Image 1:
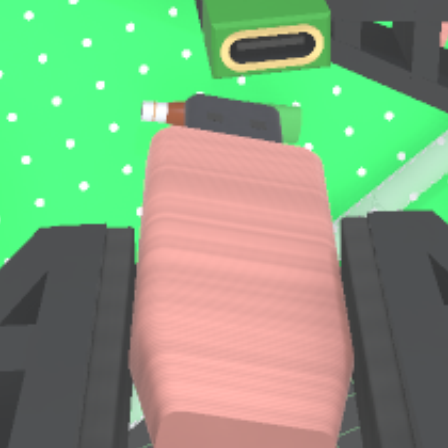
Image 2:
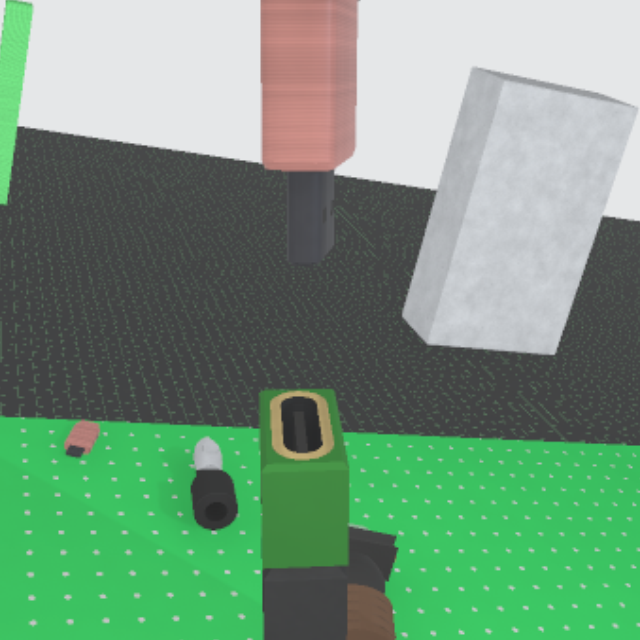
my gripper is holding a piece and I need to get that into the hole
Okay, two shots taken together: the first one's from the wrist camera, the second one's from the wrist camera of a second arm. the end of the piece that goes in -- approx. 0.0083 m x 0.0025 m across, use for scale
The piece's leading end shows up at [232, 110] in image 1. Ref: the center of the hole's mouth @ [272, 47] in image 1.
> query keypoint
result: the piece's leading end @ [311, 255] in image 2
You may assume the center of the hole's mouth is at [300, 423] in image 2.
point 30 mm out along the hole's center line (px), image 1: [350, 275]
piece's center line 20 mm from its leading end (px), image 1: [239, 284]
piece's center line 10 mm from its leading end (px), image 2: [312, 119]
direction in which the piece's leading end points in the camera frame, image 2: [-0.01, 0.98, 0.20]
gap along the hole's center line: 11.0 mm
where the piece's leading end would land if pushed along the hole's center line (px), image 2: [311, 388]
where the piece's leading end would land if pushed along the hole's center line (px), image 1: [215, 43]
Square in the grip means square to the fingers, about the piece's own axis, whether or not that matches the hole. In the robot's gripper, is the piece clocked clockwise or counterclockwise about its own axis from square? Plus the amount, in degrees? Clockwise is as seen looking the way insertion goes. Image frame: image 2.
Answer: 13° clockwise
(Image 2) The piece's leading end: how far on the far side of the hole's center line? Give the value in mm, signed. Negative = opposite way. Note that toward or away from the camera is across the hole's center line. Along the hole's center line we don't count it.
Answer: 5.6
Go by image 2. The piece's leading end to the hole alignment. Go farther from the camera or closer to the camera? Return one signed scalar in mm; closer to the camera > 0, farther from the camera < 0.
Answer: 5.6
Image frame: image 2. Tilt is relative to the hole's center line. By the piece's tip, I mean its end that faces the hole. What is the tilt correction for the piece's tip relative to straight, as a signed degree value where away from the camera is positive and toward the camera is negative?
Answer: +7°
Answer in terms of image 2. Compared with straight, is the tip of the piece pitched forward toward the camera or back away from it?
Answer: The tip is pitched forward toward the camera.
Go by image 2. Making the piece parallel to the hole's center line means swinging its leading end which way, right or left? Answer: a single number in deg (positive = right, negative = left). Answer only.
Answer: 0
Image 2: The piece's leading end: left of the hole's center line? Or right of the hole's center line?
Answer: right
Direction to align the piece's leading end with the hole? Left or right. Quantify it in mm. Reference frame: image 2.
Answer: 0.8 mm left
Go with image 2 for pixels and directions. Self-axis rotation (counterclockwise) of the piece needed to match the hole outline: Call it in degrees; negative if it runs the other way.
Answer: 13
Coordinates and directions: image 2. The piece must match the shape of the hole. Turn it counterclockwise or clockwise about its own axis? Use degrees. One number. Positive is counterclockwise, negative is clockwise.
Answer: 13
